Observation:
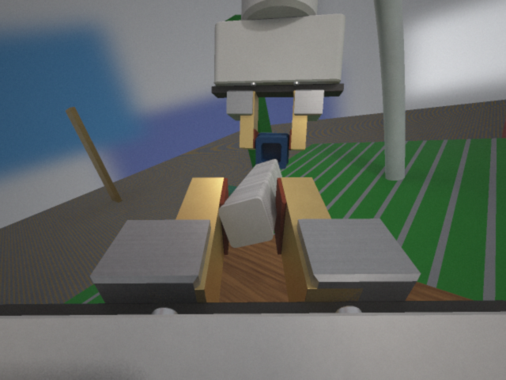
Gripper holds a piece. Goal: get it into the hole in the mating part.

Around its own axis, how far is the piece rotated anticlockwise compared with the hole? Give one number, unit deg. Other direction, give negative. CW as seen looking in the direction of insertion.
19
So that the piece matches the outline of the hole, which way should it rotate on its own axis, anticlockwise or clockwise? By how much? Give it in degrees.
19 degrees clockwise
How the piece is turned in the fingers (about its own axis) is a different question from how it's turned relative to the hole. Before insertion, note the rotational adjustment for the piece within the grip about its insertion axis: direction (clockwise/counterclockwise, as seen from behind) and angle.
Clockwise, 18°
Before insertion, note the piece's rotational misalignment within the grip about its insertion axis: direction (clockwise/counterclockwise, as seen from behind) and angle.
Counterclockwise, 18°
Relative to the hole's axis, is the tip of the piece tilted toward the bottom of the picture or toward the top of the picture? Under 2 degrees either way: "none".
Down
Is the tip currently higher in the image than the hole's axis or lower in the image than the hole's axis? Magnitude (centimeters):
0.3 cm lower
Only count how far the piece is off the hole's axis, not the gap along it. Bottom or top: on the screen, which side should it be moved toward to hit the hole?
top
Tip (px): (268, 172)
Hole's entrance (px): (271, 153)
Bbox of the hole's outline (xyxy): [261, 143, 281, 163]
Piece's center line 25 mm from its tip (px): (264, 183)
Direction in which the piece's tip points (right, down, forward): [0.17, -0.27, 0.95]
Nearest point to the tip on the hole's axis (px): (263, 168)
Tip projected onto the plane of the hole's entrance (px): (275, 156)
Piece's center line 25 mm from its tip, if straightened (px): (263, 185)
